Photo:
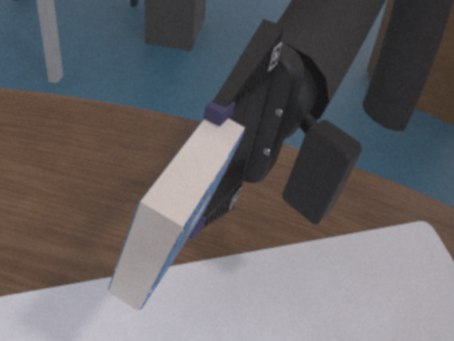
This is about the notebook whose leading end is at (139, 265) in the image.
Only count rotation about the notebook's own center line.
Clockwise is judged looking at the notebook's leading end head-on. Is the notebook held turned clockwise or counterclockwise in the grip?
Clockwise

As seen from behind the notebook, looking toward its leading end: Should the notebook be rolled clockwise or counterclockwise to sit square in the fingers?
Clockwise

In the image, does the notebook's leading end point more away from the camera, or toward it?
Toward

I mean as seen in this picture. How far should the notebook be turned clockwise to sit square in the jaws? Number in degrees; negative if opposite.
-9
